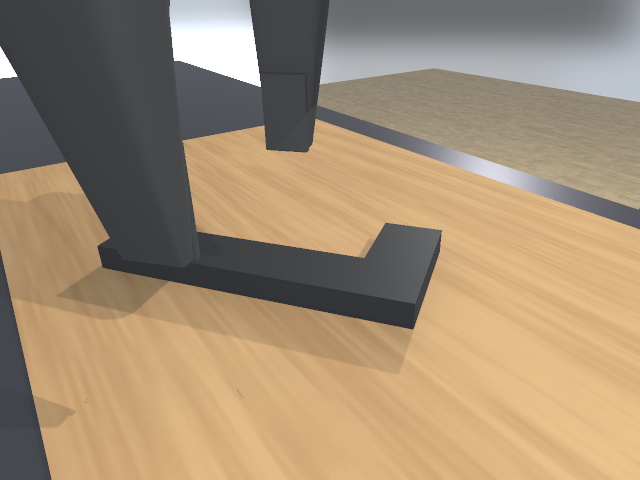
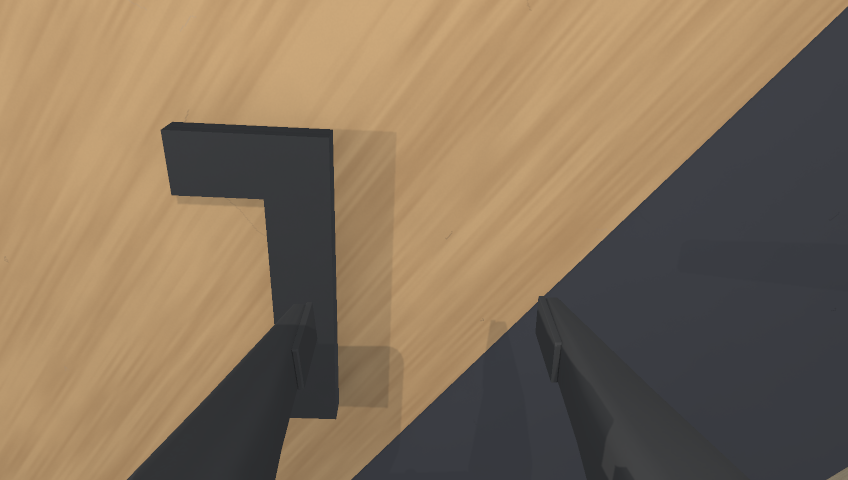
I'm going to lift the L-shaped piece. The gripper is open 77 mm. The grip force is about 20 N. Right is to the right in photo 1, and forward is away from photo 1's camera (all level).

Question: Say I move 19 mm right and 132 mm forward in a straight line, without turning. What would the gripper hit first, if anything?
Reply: Nothing
